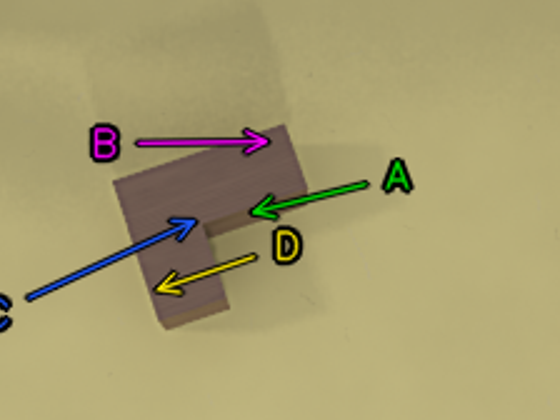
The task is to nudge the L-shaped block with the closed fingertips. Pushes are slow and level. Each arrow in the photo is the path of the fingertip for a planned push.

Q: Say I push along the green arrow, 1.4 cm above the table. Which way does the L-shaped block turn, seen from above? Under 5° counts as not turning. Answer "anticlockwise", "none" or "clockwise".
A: none
